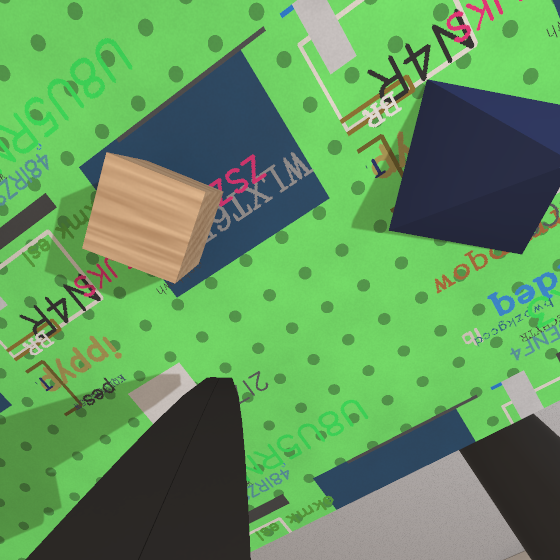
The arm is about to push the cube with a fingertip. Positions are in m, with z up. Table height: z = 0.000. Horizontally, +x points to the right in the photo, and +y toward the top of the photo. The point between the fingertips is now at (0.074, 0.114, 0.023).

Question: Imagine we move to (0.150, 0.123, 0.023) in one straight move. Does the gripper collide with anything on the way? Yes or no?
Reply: No
